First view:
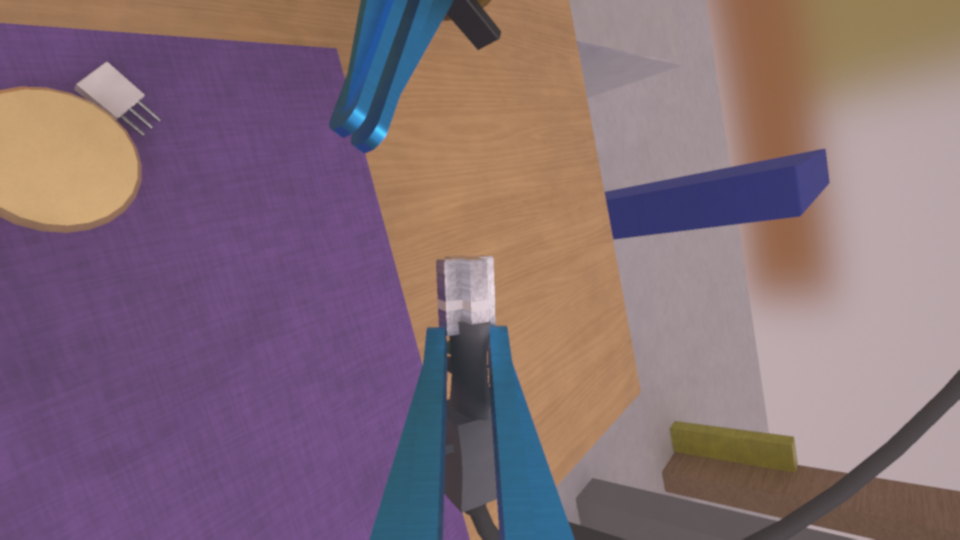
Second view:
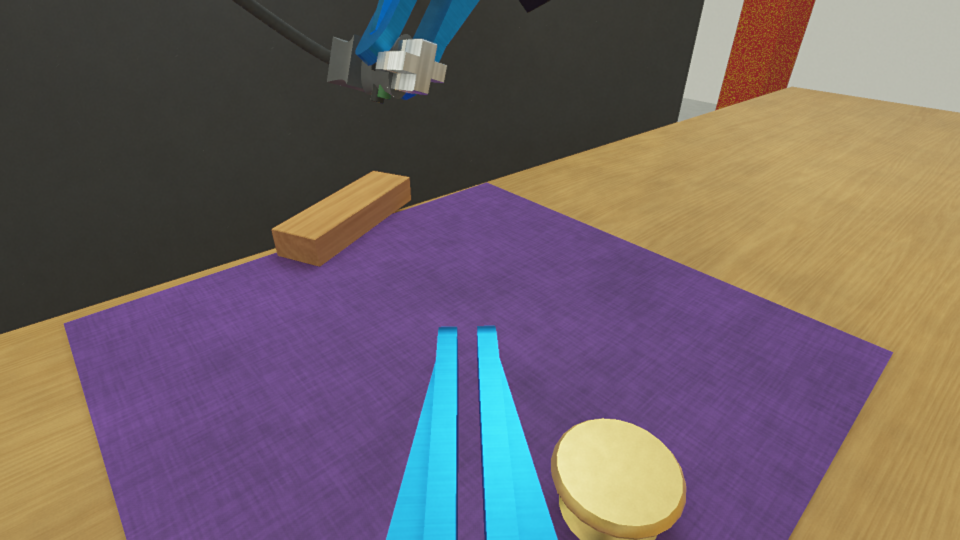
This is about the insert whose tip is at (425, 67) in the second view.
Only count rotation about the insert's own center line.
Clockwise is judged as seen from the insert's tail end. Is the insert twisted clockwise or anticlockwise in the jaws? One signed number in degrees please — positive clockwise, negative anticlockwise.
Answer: 28
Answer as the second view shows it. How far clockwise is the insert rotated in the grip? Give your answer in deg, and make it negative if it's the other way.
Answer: -28
